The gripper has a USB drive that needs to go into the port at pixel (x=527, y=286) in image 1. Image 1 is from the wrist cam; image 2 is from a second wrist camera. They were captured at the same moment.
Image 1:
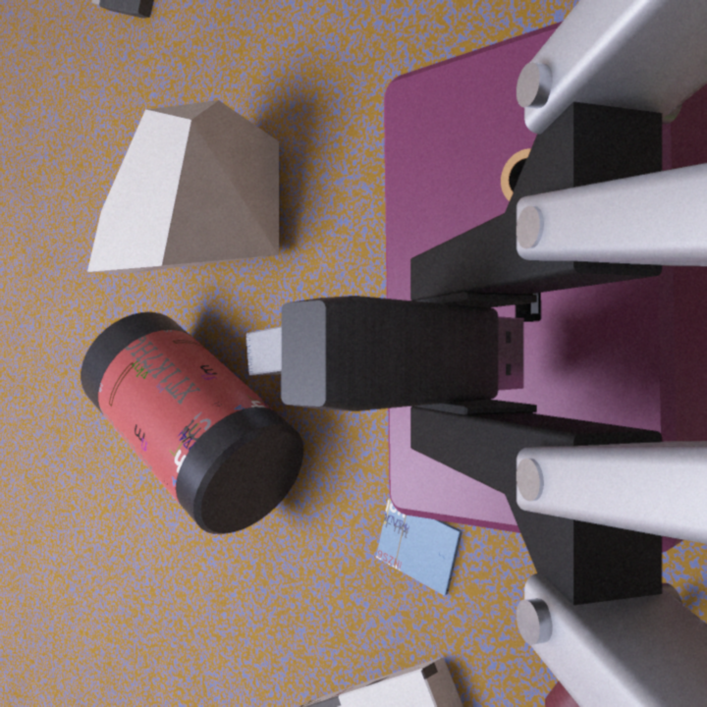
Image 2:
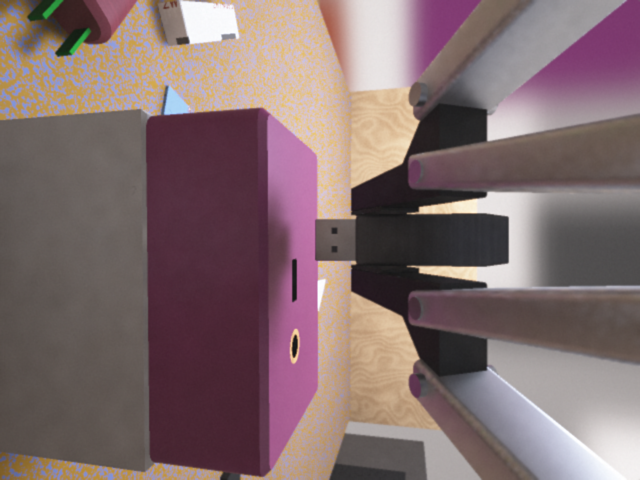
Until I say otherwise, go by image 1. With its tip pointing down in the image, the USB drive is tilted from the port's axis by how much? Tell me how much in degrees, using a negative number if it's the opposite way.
0
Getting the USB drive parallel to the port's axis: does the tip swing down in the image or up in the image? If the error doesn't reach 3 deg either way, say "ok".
ok
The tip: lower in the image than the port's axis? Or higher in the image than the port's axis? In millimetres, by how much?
Lower, 11.9 mm
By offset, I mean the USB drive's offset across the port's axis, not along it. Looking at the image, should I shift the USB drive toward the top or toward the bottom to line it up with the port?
Shift it toward the top of the image.
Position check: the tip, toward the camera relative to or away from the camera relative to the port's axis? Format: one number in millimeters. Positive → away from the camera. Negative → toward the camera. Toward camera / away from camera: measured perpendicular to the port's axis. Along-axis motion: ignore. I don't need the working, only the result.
-2.0
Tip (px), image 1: (512, 353)
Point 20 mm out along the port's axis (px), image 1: (468, 278)
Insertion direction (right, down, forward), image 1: [0.65, 0.00, 0.76]
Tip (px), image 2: (316, 240)
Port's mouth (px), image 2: (294, 280)
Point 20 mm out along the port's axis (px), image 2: (361, 281)
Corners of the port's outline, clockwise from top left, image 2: (291, 259), (296, 258), (296, 299), (292, 302)
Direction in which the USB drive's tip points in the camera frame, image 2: [-0.98, 0.00, 0.21]
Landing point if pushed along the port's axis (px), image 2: (293, 240)
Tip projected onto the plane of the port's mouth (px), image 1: (531, 353)
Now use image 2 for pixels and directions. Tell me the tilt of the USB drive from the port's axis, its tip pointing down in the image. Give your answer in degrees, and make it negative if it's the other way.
0
